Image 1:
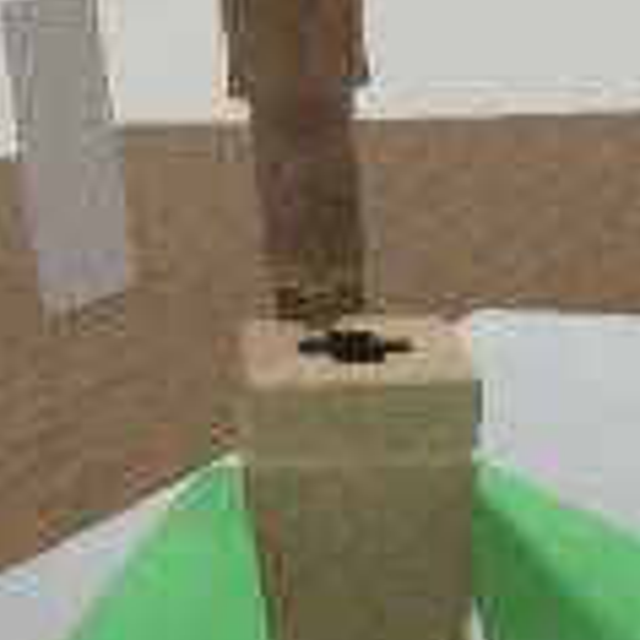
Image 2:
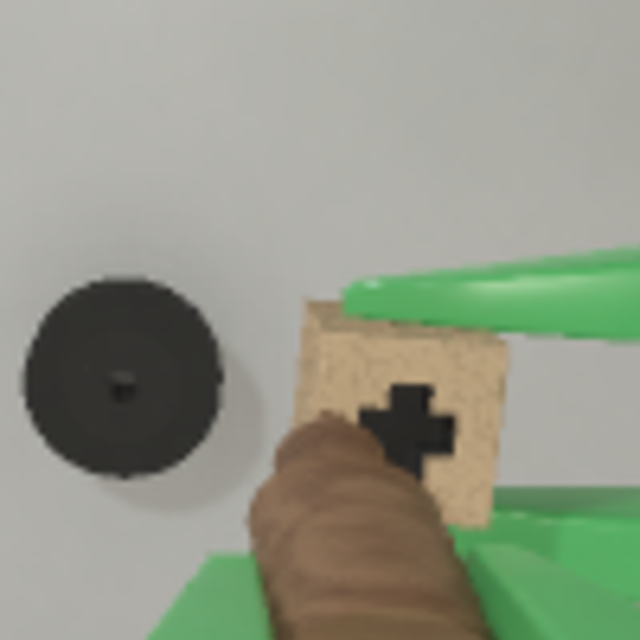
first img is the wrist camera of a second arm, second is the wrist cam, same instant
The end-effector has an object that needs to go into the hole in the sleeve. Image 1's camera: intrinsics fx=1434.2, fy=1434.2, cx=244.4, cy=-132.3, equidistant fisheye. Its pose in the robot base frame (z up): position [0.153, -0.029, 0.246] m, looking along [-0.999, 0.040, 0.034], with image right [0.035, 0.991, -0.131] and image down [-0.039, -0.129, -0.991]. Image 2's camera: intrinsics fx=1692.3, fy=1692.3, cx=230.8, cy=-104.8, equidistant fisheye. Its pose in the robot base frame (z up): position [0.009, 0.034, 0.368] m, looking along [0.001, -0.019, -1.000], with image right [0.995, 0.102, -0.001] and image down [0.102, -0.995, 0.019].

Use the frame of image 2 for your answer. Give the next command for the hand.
Tilt the object's back end 6° up in the image, pivoting on its leading end. Roll it 4° counterclockwise, as seen from its back end. Shift the object 8.2 mm right and 1.3 mm up in the image. Then slide it straight in.
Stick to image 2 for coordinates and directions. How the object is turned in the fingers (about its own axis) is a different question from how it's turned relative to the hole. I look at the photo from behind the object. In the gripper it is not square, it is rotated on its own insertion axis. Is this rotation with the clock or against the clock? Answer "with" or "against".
with
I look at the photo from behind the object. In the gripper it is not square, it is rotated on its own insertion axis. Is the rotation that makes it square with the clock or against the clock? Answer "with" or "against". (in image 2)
against
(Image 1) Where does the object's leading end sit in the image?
(321,315)
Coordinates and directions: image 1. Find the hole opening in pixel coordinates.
(354,346)
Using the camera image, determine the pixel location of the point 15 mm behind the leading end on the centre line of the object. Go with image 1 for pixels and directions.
(306,158)
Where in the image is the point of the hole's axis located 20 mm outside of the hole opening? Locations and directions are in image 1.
(358,121)
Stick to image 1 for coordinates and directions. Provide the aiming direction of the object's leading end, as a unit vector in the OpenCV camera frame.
[0.10, 0.99, -0.01]
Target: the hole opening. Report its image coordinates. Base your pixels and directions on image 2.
(407,432)
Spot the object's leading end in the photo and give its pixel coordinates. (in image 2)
(324,448)
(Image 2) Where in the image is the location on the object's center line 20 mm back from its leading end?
(344,518)
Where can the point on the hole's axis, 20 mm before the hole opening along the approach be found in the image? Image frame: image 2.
(434,476)
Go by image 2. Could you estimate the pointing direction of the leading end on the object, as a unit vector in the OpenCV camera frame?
[-0.03, 0.01, 1.00]
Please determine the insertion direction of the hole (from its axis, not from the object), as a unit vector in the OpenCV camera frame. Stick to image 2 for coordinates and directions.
[-0.02, 0.12, 0.99]
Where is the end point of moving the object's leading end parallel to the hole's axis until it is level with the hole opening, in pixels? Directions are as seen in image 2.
(324,447)
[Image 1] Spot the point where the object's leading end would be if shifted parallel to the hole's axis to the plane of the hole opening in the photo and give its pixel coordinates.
(321,322)
